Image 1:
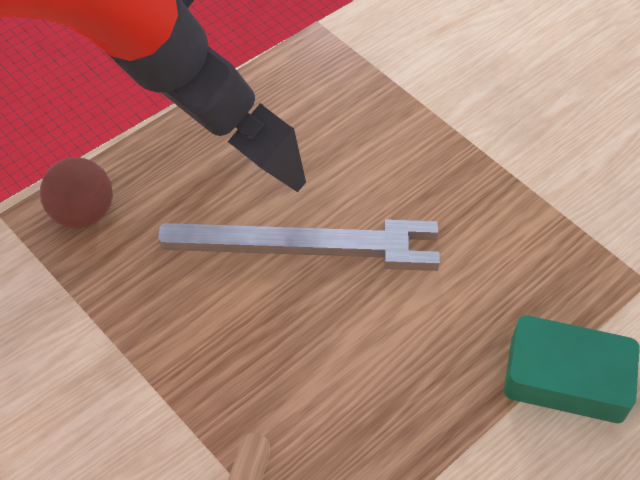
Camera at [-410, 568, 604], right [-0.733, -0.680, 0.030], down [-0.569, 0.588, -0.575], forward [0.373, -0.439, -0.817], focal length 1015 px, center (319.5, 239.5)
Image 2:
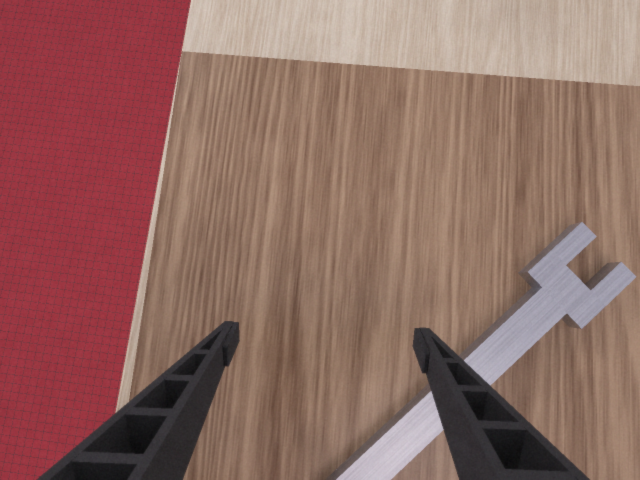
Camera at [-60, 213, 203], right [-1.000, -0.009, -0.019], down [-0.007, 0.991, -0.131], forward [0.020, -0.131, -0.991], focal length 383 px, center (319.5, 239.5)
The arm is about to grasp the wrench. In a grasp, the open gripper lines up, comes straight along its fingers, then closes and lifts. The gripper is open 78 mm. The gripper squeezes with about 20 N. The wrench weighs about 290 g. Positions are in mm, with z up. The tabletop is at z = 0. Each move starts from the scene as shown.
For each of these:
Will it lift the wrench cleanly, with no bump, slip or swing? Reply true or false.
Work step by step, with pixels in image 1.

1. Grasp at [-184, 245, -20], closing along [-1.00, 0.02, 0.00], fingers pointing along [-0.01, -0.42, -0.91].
Open fingertips: [329, 263] and [408, 328]
Their height above the table: -20 mm
Way in: a finger hits the wrench at [310, 247].
Answer: false

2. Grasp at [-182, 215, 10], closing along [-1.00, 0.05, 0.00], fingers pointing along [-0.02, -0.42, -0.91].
Open fingertips: [358, 214] and [438, 279]
Their height above the table: 10 mm
Way in: clear.
The fingers overlap it by 2 mm from their tips.
They meet a corner or a slope.
That's too steep for friction to hold.
Answer: false

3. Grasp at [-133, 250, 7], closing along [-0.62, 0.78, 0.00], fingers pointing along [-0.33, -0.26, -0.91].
Open fingertips: [309, 283] and [317, 194]
Their height above the table: 7 mm
Way in: clear.
The fingers overlap it by 5 mm from their tips.
Width at the pads: 16 mm
Once gripped, the pads press on it head-on.
Weight: about 290 g
Center of mass: [311, 241]
The pads can hold that.
Answer: true
